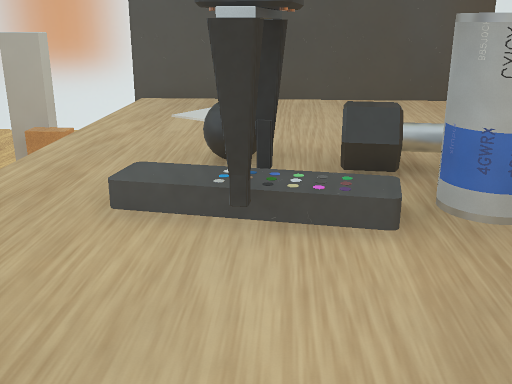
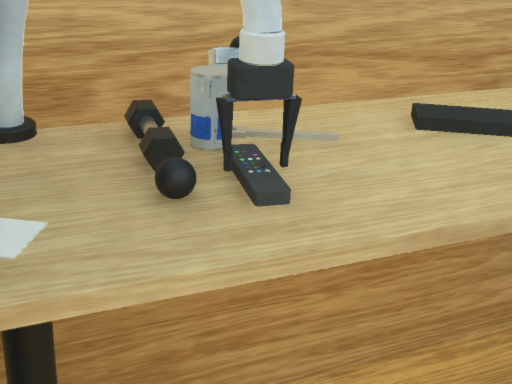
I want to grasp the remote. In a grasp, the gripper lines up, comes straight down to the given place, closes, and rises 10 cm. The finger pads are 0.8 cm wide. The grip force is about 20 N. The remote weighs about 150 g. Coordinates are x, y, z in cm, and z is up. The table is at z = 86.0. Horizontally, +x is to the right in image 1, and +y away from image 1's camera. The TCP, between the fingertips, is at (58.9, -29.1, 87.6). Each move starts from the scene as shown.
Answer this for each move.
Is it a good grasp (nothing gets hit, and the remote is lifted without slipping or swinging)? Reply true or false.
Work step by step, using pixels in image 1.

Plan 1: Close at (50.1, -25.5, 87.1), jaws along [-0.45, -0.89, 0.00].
Open fingertips: (96, 190) and (163, 164)
Their height above the table: 1.1 cm
Way in: clear.
The fingers overlap it by 0.9 cm from their tips.
They meet a corner or a slope.
That's too steep for friction to hold.
Answer: false

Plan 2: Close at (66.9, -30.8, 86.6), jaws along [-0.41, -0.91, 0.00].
Open fingertips: (368, 226) and (392, 190)
Their height above the table: 0.6 cm
Way in: clear.
The fingers overlap it by 1.3 cm from their tips.
Width at the pads: 5.0 cm
Once gripped, the pads press on it about 5° from head-on.
Weight: about 150 g
Center of mass: (253, 192), 8.3 cm horizontally from the middle of where it's gripped
The pads can hold that.
Answer: true

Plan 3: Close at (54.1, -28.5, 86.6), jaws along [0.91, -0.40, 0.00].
Open fingertips: (136, 188) and (231, 202)
Their height above the table: 0.6 cm
Way in: a finger hits the remote at (120, 170).
Answer: false

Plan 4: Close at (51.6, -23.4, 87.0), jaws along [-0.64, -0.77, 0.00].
Open fingertips: (117, 180) and (193, 160)
Their height above the table: 1.0 cm
Way in: clear.
The fingers overlap it by 0.9 cm from their tips.
They only catch its edge, so the first finger pushes it aside.
Answer: false

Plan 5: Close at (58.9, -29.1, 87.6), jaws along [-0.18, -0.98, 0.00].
Open fingertips: (242, 201) and (263, 168)
Their height above the table: 1.6 cm
Way in: clear.
The fingers overlap it by 0.4 cm from their tips.
Width at the pads: 4.9 cm
Once gripped, the pads press on it head-on.
Weight: about 150 g
Center of mass: (253, 192), 0.1 cm horizontally from the middle of where it's gripped
The pads can hold that.
Answer: true

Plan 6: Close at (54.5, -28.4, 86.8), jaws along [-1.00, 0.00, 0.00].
Open fingertips: (133, 192) and (243, 192)
Their height above the table: 0.8 cm
Way in: a finger hits the remote at (258, 174).
Answer: false
